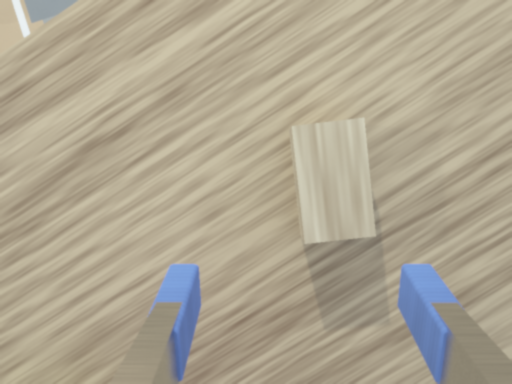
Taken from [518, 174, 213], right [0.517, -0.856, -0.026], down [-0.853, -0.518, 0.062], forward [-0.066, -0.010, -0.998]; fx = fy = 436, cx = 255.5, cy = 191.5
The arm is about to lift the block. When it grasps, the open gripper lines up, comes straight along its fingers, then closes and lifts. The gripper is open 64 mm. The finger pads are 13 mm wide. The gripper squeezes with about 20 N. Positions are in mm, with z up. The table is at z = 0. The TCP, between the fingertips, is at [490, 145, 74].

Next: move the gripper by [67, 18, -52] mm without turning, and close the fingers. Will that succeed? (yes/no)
no

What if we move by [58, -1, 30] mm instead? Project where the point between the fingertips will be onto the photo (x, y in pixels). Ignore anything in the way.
[433, 124]

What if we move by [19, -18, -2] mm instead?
[378, 263]

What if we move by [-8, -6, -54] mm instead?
[292, 274]

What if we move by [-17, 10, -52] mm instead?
[251, 274]

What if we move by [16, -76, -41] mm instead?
[468, 321]

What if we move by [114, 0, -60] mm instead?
[424, 32]

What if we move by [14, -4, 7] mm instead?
[336, 259]
